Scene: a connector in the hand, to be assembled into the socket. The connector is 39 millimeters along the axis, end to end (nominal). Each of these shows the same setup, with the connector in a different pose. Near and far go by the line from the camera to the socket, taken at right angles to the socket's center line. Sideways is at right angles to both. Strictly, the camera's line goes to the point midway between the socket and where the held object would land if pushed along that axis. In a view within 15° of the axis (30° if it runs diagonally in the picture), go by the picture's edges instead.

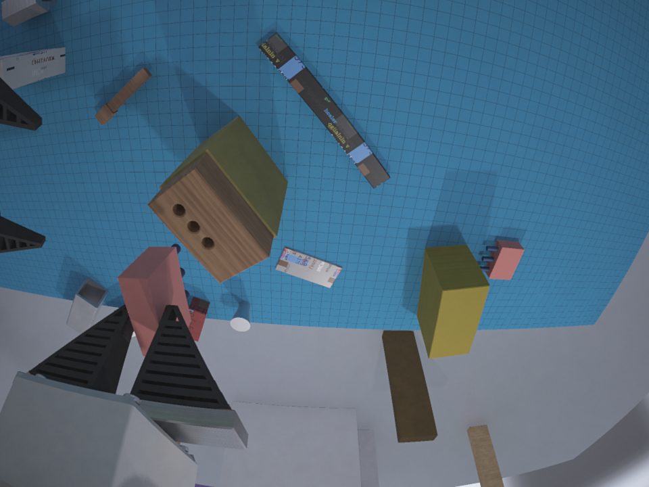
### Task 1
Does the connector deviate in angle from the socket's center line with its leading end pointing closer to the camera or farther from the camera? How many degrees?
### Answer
Farther, 7°
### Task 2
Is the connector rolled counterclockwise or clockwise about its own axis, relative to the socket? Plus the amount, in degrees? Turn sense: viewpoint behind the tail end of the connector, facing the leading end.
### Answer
Clockwise, 32°
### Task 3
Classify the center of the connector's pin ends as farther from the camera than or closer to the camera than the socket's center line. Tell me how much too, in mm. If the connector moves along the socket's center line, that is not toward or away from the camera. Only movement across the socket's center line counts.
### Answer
Farther, 3 mm
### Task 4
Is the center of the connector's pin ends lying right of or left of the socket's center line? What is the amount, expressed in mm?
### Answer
Right, 5 mm
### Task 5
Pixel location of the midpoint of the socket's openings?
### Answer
(193, 227)

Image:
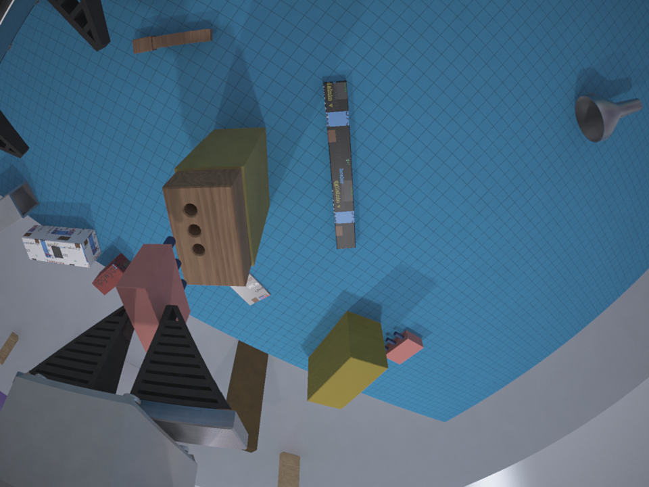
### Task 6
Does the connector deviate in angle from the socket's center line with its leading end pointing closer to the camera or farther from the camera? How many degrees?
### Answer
0°
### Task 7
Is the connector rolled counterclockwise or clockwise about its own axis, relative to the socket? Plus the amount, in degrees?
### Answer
0°
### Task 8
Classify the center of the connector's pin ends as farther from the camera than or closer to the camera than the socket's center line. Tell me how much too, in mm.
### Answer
Farther, 1 mm
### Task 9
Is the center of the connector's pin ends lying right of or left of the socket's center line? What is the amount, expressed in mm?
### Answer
0 mm
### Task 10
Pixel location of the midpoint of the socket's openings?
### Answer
(194, 230)

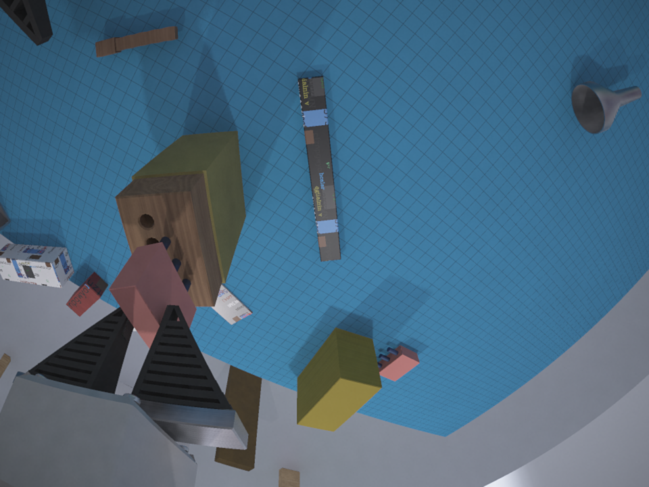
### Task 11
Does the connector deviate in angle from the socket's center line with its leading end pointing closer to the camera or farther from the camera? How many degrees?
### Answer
Closer, 3°
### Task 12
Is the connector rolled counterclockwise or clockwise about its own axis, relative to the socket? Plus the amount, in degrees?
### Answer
Counterclockwise, 11°
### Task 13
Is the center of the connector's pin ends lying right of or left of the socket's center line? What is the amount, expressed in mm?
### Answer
Right, 14 mm
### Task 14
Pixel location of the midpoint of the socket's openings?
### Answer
(152, 245)
